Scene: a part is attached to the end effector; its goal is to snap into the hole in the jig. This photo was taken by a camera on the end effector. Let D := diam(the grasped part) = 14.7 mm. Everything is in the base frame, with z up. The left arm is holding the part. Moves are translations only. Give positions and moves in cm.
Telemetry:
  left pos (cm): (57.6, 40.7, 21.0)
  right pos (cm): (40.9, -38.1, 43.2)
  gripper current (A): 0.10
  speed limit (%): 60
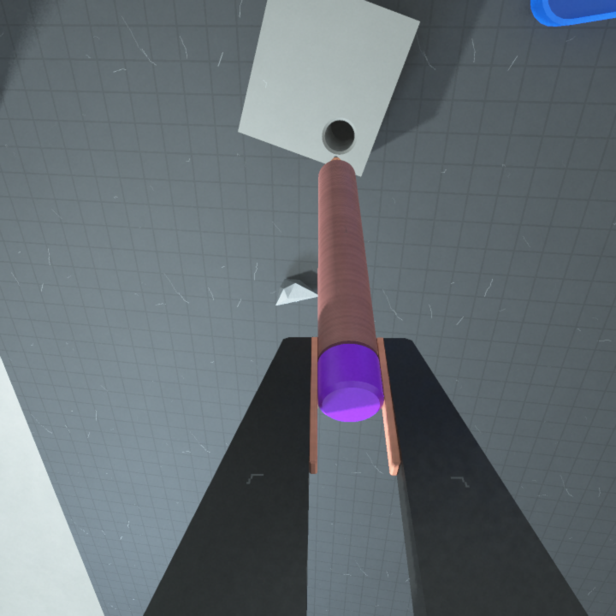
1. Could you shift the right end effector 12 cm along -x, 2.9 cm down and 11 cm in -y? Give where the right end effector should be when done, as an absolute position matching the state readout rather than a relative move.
(28.9, -49.1, 40.3)
